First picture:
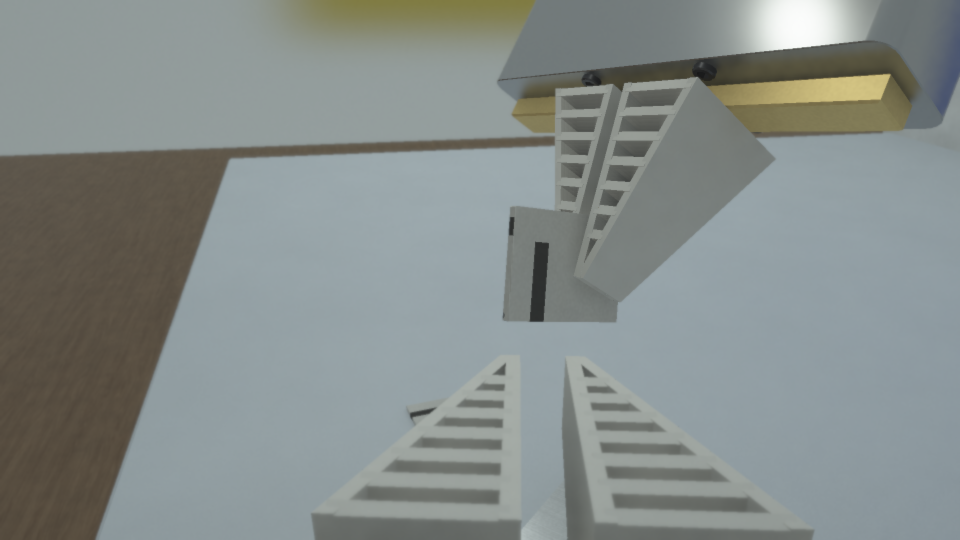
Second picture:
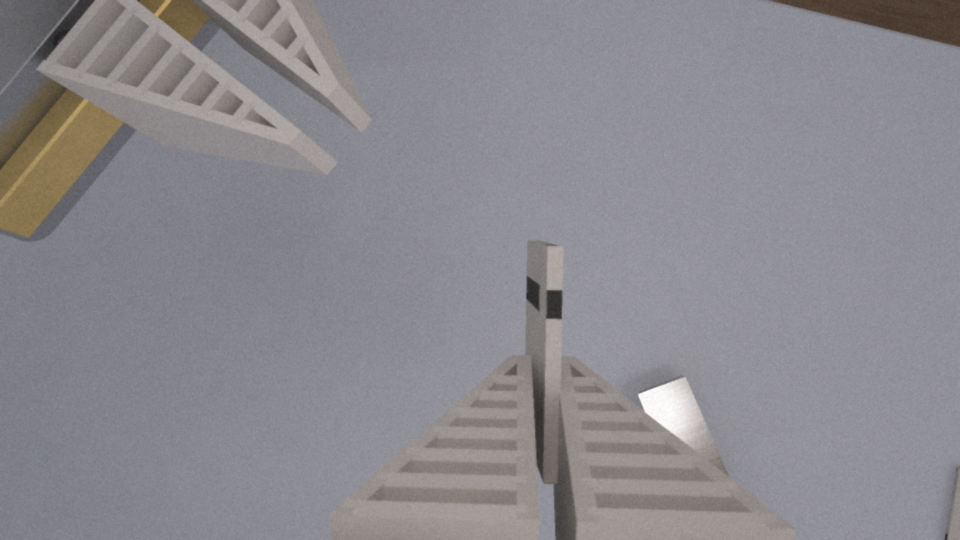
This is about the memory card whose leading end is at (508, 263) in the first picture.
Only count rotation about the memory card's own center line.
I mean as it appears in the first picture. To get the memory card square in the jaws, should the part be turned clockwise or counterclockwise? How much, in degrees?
clockwise, 5.6°
